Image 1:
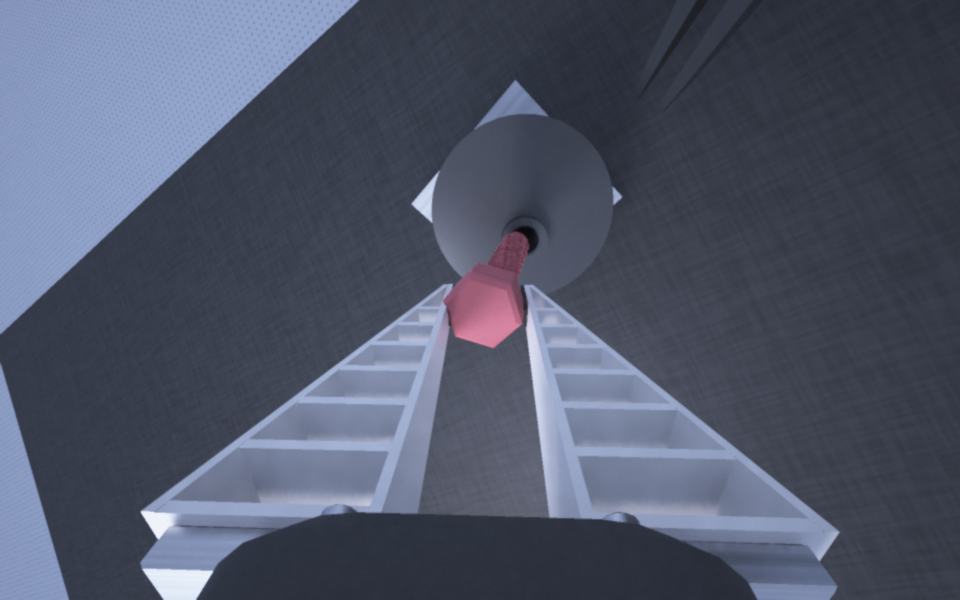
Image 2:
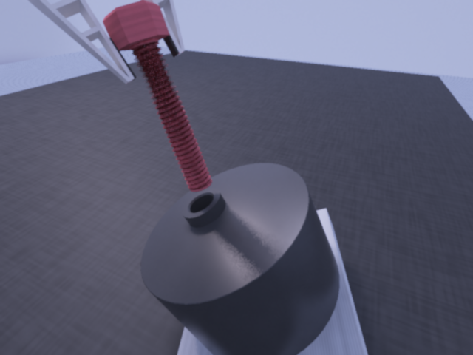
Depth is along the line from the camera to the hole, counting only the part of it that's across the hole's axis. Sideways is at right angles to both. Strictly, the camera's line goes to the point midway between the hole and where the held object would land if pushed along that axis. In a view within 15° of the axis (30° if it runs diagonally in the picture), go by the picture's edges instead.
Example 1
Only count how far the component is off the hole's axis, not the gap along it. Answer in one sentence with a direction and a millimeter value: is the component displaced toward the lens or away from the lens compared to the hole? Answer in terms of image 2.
It is displaced 1.6 mm away from the lens.
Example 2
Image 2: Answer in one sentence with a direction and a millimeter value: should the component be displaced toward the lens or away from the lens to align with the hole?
It should be displaced 1.6 mm toward the lens.
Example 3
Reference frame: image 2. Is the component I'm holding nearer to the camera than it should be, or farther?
It's farther than it should be.
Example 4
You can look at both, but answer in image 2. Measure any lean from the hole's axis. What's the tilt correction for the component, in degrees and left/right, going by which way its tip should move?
9.7° right
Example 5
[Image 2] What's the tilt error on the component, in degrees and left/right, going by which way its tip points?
9.7° left
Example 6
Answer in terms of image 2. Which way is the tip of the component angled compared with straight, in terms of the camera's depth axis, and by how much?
Toward the camera, 1.9°
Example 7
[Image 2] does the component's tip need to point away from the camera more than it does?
yes
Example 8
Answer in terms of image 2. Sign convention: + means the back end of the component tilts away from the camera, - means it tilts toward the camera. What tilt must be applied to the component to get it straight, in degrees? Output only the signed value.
-1.9
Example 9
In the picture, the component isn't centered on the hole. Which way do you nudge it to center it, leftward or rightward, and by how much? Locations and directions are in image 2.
Leftward, 6.0 mm
